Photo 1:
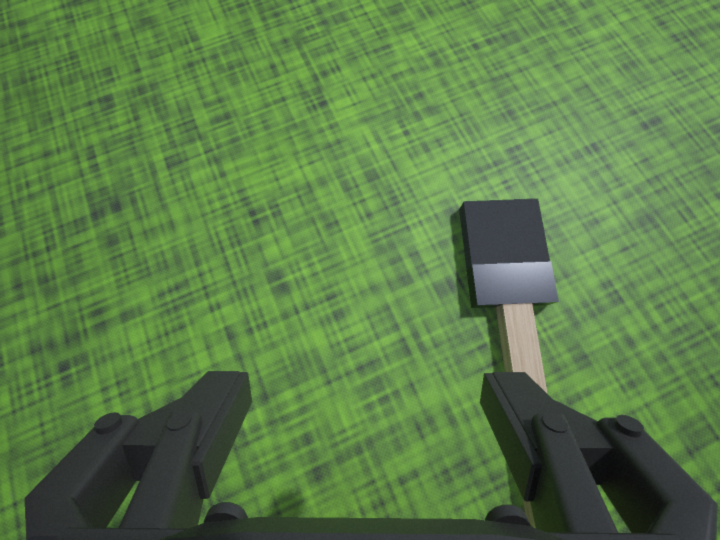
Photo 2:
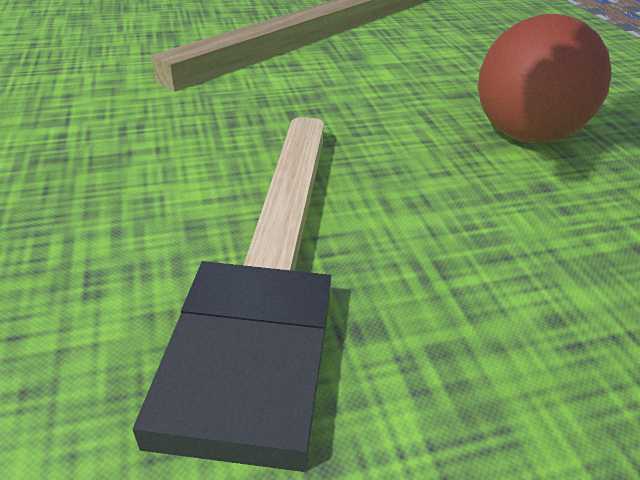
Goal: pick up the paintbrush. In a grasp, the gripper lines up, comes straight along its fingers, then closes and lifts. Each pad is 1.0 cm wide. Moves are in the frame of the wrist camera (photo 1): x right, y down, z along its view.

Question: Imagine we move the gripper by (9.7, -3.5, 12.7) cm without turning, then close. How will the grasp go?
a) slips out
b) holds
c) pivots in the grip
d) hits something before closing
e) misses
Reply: b
